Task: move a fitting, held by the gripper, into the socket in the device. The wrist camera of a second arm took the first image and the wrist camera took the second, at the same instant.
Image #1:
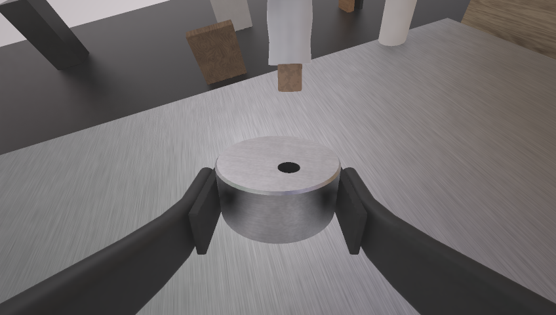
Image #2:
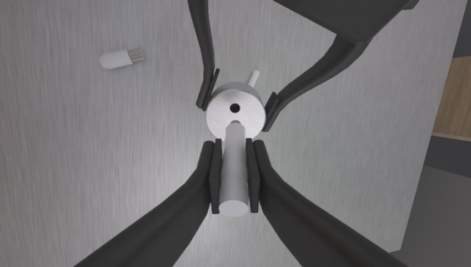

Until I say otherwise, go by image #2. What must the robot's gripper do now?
Tilt the fitting's back end 5 deg toward the camera, pivoting on its tip. Then slide it straight in.
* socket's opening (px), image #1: (288, 167)
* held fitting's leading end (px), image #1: (289, 90)
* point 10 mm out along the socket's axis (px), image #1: (289, 133)
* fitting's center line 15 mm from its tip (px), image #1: (289, 16)
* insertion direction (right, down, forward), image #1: [0.00, 0.90, 0.44]
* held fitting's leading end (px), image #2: (235, 124)
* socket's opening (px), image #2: (235, 108)
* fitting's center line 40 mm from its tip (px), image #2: (233, 192)
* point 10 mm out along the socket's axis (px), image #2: (235, 115)
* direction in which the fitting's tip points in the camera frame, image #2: [0.01, -0.59, 0.80]
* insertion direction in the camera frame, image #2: [0.00, -0.52, 0.86]
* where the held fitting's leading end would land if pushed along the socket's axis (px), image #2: (235, 108)
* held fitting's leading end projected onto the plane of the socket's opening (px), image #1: (288, 167)
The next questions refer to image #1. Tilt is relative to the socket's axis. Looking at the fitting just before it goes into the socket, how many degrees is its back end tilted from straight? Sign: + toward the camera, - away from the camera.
-5°
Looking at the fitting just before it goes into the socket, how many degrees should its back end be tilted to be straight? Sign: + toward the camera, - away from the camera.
+5°
